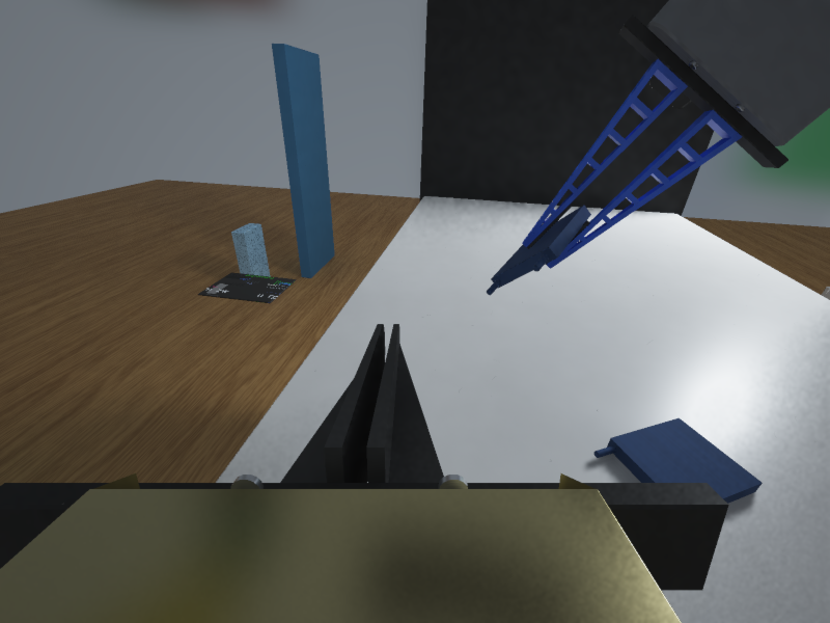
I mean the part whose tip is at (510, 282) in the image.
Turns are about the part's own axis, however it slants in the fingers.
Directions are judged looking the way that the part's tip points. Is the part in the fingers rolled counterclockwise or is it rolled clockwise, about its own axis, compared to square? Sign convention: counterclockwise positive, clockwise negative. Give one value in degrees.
9

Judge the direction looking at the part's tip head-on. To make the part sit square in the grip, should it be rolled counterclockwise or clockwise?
counterclockwise

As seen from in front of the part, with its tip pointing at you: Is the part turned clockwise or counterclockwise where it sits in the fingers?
clockwise
